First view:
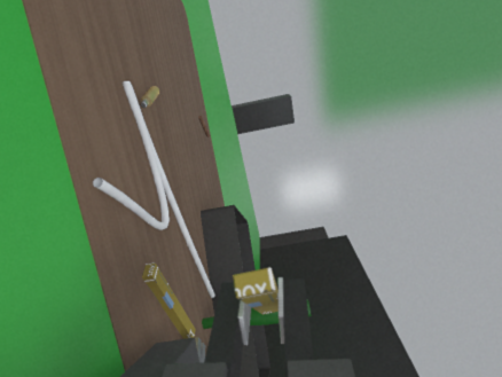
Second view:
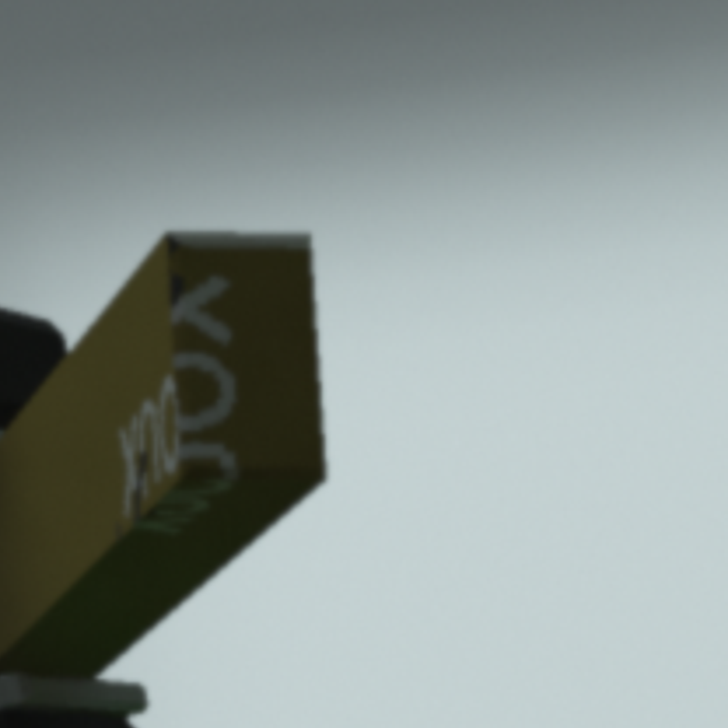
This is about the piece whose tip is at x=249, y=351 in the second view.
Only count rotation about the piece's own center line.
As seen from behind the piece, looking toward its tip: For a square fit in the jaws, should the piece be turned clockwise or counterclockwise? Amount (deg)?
8° clockwise
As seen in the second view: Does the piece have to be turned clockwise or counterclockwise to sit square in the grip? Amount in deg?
8° counterclockwise
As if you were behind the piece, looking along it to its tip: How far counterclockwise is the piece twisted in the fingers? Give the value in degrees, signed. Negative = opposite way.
8
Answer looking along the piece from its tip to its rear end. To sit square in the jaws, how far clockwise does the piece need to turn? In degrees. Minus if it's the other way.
-8
